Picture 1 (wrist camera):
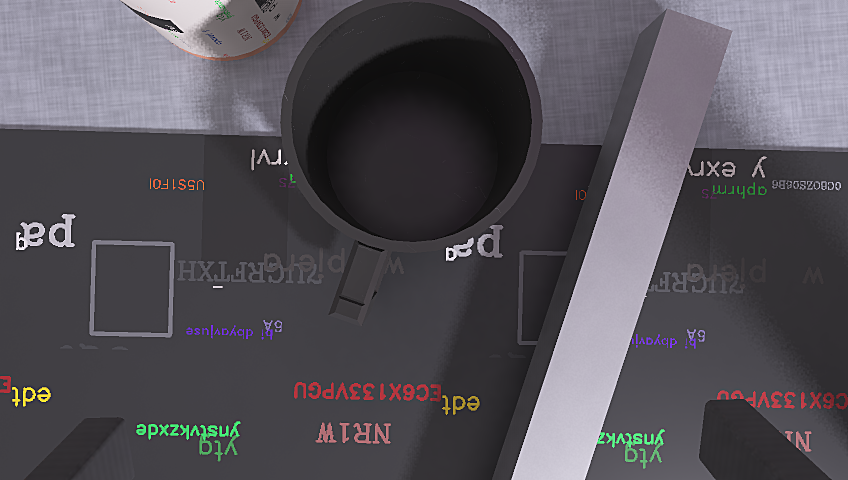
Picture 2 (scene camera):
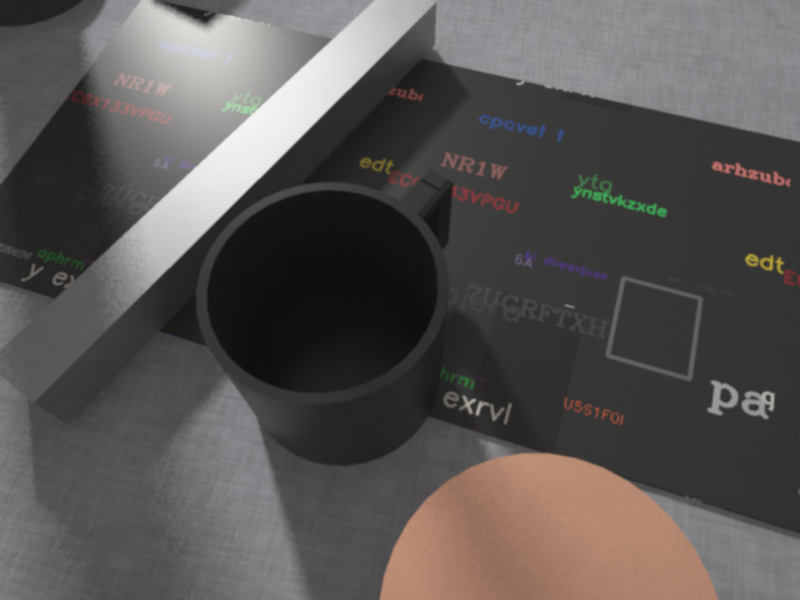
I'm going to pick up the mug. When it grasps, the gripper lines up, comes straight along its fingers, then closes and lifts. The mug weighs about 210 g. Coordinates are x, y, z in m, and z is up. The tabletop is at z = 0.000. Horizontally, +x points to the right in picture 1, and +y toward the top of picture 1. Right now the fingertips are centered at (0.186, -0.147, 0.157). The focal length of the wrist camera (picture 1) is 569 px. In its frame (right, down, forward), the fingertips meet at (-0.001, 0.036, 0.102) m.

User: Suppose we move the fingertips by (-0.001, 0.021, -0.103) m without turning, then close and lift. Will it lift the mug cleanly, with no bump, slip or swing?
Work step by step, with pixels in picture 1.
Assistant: Open fingertips: (271, 285) and (554, 278)
Their height above the table: 0.054 m
Way in: clear.
The fingers overlap it by 0.013 m from their tips.
Width at the pads: 0.013 m
Once gripped, the pads press on it head-on.
Weight: about 210 g
Center of mass: (407, 159)
The pads can hold that.
Answer: Yes

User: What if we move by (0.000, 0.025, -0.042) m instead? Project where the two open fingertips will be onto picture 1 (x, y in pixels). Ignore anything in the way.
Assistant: (214, 286) and (617, 276)

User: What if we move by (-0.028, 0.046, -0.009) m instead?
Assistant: (8, 194) and (534, 183)

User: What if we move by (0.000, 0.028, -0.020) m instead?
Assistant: (177, 283) and (654, 271)

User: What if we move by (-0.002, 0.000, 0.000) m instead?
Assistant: (121, 447) and (690, 430)

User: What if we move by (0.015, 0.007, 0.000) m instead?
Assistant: (216, 406) and (785, 390)

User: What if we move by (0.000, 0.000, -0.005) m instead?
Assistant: (141, 437) and (685, 421)

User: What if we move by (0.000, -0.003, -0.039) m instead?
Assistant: (210, 402) and (621, 390)
